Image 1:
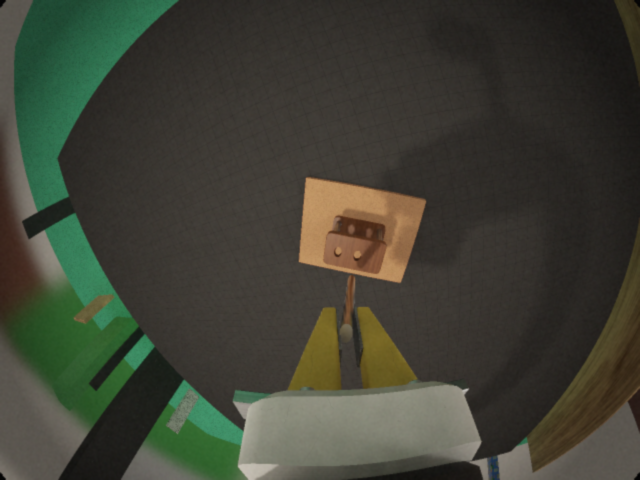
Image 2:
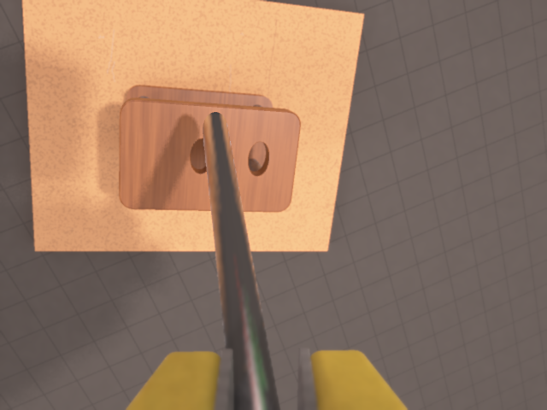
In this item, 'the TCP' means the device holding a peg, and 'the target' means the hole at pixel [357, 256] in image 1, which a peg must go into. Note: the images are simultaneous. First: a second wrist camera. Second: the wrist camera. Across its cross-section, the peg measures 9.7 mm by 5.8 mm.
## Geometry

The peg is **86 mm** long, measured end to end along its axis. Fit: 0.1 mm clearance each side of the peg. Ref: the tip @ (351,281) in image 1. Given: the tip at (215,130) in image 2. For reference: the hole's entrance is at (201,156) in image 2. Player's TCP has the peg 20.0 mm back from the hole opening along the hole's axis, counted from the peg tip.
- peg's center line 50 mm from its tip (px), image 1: (349,304)
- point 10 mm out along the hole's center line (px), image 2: (205,165)
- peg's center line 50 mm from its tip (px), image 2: (241,308)
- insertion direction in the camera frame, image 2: [-0.22, -0.32, 0.92]
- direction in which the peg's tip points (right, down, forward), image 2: [-0.16, -0.63, 0.76]
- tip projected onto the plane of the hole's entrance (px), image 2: (206,116)
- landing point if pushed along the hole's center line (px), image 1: (354,267)

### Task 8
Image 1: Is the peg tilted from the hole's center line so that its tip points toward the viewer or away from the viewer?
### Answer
away

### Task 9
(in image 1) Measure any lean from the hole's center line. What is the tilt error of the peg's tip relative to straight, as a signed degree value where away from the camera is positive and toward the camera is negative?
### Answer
+21°

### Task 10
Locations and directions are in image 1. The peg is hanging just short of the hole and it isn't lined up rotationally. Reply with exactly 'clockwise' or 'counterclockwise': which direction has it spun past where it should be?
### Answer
counterclockwise

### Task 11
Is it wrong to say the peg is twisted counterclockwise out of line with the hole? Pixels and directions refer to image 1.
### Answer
No

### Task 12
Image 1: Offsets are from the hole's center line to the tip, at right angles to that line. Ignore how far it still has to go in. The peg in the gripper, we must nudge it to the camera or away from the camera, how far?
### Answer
To the camera, 11.0 mm.

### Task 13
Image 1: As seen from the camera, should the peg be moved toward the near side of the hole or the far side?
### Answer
near

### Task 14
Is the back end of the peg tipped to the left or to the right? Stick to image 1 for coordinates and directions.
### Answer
right

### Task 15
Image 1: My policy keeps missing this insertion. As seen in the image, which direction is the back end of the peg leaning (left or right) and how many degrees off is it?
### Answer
Right, 2 degrees

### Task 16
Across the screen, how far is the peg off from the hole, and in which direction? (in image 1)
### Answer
1.0 mm to the left

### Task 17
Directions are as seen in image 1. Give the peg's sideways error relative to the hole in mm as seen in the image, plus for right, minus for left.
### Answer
-1.0 mm

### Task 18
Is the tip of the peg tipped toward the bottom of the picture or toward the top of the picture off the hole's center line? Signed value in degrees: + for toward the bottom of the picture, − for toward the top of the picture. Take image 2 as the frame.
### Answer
-21

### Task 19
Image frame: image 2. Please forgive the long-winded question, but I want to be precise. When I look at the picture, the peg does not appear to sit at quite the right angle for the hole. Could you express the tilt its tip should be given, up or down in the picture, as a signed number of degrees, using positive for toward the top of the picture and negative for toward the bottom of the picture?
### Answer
-21°
